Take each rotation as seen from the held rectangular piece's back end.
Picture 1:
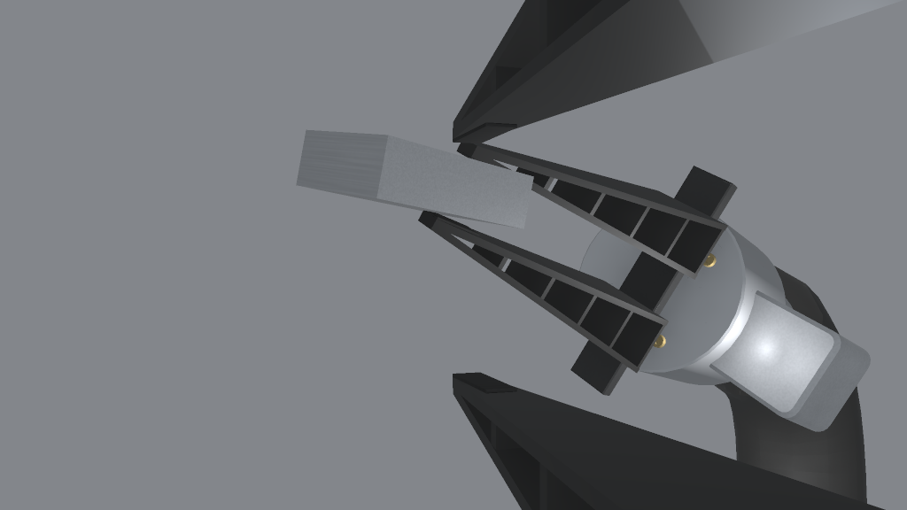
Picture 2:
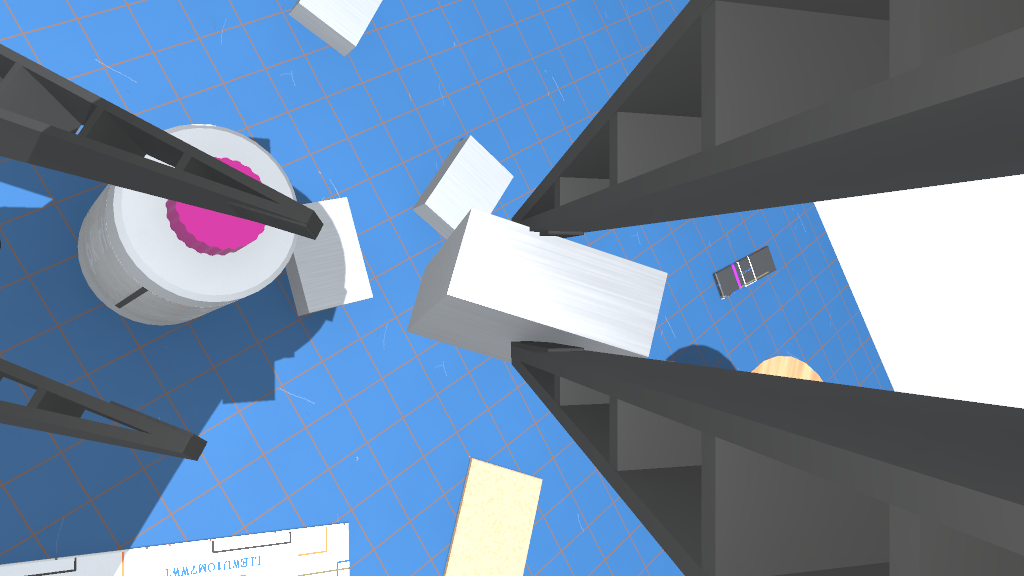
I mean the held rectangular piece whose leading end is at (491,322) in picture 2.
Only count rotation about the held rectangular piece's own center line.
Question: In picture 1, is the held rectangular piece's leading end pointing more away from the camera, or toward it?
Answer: Toward
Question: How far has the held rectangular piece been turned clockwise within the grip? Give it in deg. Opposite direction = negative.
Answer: +17
